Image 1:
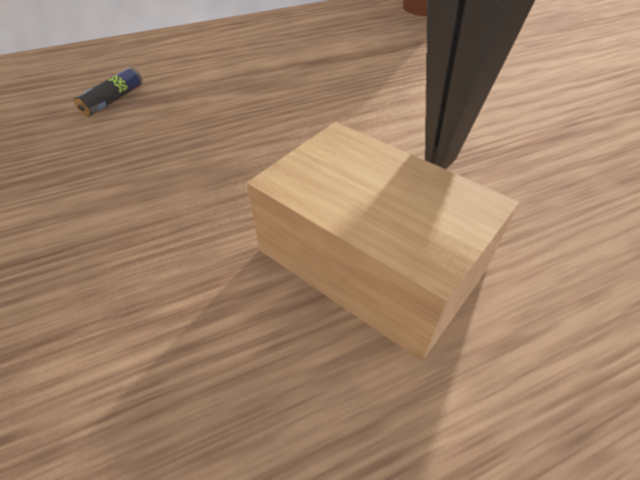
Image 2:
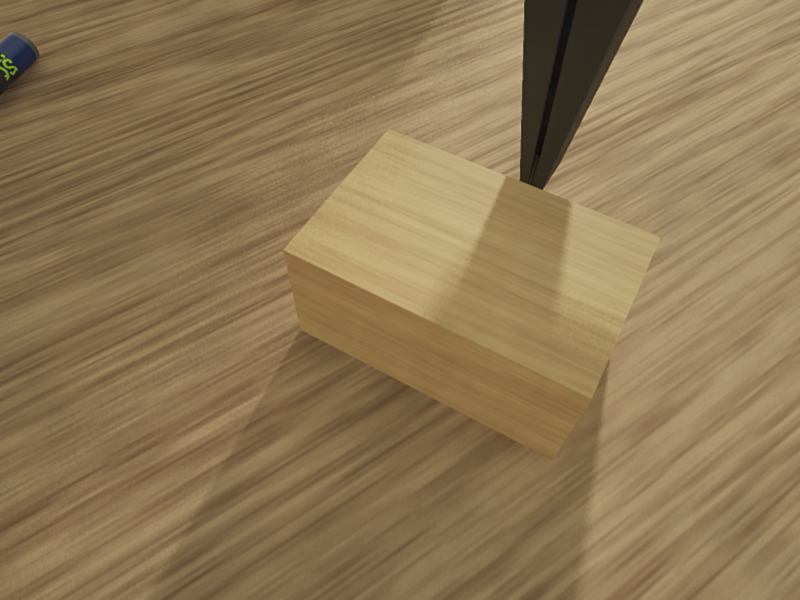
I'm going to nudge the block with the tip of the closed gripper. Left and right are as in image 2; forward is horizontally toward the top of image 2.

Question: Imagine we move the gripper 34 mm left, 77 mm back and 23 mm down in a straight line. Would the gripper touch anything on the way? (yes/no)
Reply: yes
